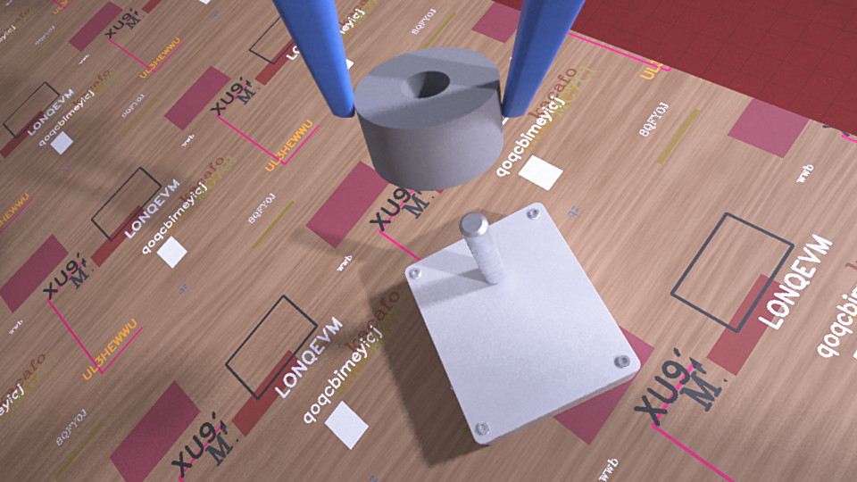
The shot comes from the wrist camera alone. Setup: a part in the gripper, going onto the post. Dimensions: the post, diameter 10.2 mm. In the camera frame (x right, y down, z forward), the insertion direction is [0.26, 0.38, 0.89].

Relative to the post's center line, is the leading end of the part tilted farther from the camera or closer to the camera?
closer
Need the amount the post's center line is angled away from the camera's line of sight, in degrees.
27
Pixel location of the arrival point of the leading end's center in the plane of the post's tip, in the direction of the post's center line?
(474, 230)
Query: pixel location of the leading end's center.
(436, 146)
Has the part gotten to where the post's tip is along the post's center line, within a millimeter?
no
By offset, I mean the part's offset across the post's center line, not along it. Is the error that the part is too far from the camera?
No
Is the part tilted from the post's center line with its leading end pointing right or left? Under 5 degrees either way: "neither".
left
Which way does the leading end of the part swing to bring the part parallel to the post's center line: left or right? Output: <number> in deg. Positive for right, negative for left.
+11
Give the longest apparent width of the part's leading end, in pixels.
133
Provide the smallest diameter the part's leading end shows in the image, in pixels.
81
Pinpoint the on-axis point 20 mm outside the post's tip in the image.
(460, 197)
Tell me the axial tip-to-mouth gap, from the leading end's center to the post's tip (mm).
53.9
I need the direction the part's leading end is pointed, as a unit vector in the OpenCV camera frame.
[0.16, 0.66, 0.73]
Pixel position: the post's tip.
(472, 222)
